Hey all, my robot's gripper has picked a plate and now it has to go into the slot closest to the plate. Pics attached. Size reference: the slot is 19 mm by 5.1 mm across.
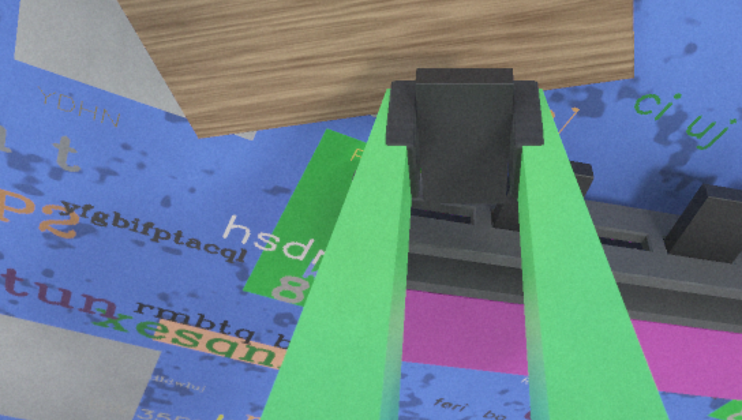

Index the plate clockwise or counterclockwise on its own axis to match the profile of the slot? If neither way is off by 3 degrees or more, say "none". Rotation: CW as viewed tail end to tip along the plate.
none
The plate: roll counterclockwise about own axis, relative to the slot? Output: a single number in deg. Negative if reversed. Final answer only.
0.0
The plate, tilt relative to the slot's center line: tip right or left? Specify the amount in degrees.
12.2 degrees right
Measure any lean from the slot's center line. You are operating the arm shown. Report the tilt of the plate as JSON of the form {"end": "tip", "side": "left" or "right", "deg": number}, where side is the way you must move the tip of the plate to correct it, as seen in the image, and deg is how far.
{"end": "tip", "side": "left", "deg": 12.2}
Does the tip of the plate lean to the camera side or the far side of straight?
It leans to the far side, by 7.5°.
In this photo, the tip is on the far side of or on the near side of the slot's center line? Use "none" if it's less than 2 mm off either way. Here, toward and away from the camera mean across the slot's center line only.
Near side
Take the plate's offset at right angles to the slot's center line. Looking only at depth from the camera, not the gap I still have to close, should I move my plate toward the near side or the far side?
Toward the far side.
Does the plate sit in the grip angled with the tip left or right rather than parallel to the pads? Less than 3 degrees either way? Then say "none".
none
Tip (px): (464, 196)
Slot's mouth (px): (437, 209)
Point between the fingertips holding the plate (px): (464, 107)
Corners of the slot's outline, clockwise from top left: (401, 196), (473, 207), (474, 223), (399, 211)
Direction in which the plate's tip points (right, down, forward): [0.00, 0.70, 0.71]
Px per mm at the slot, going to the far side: 2.9
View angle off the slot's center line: 42.6 degrees
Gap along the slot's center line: 15.2 mm
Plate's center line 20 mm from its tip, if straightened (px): (486, 133)
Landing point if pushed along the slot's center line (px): (449, 237)
